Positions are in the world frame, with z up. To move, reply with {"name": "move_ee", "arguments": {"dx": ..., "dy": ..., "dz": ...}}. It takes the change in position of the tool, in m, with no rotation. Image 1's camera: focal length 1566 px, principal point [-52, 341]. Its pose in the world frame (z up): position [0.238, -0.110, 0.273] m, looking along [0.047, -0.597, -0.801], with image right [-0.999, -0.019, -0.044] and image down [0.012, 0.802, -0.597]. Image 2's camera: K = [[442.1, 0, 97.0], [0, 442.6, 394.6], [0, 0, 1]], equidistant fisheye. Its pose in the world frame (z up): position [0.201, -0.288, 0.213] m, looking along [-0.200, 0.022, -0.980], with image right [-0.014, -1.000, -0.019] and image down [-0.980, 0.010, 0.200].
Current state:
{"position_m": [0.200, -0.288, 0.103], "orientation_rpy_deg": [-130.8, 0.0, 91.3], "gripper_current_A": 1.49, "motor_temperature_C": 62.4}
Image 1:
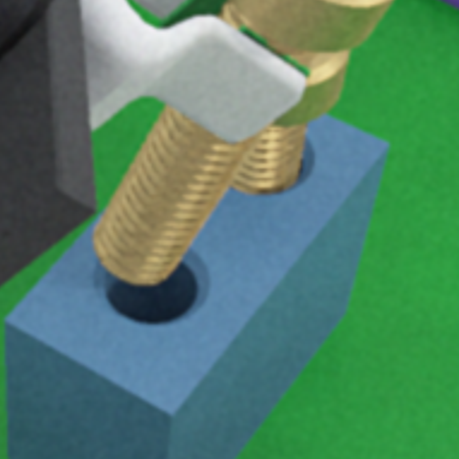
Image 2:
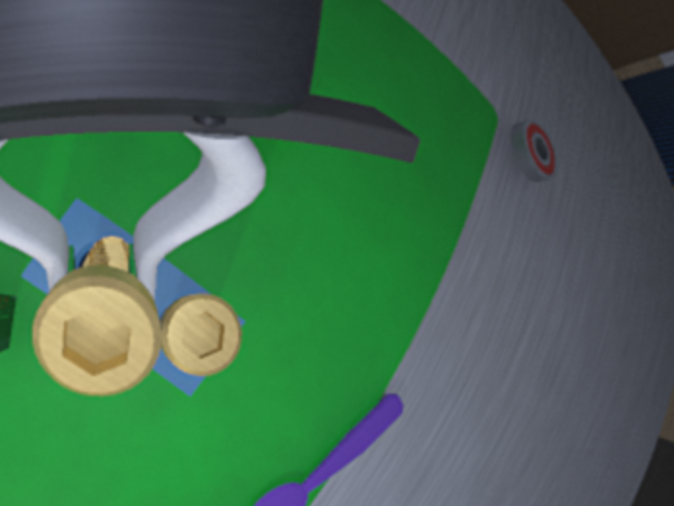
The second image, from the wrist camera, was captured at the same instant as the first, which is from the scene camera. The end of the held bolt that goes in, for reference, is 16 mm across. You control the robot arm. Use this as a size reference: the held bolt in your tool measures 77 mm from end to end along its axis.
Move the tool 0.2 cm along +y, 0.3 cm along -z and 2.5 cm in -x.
{"name": "move_ee", "arguments": {"dx": -0.025, "dy": 0.002, "dz": -0.003}}
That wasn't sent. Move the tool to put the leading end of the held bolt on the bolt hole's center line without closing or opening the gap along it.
{"name": "move_ee", "arguments": {"dx": -0.003, "dy": 0.003, "dz": 0.000}}
